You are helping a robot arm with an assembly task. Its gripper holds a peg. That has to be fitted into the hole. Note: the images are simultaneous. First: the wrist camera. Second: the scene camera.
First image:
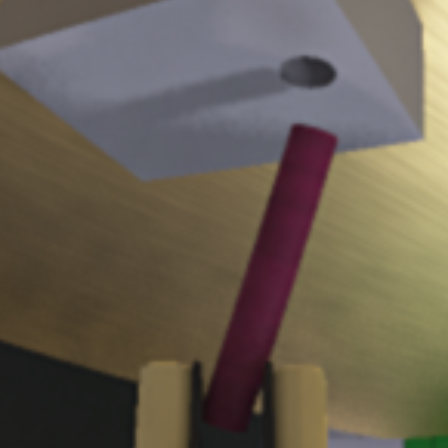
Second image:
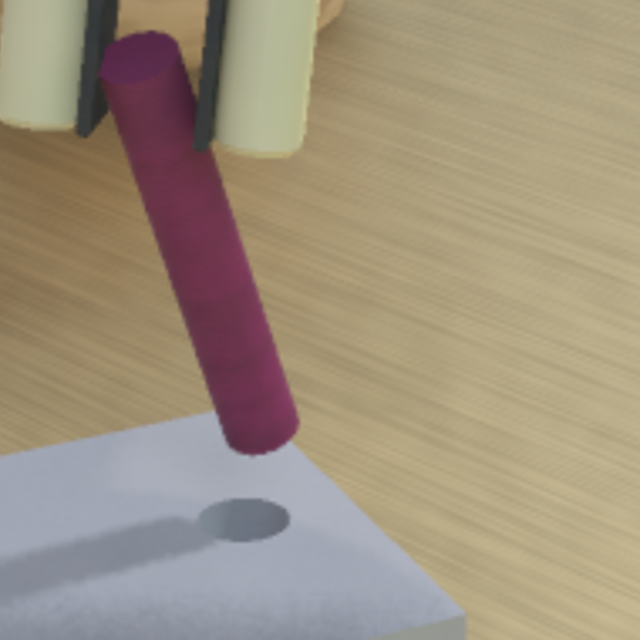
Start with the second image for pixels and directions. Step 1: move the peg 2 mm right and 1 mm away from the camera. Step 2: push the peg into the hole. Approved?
No. That move goes the wrong way. Tilt the peg's tail end 13° right and 17° away from the camera, pivoting on its tip. Move the peg 2 mm left and 1 mm away from the camera. Then guide it straight in.
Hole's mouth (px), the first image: (307, 73)
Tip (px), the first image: (315, 132)
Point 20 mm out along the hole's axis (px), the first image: (295, 206)
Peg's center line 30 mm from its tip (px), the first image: (245, 352)
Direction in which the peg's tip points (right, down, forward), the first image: [0.30, -0.93, 0.22]
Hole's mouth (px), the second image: (244, 519)
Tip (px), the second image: (262, 427)
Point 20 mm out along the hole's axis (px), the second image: (240, 305)
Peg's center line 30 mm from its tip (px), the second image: (171, 157)
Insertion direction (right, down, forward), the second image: [-0.03, 0.93, 0.38]
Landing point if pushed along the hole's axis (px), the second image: (263, 522)
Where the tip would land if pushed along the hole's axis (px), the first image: (319, 75)
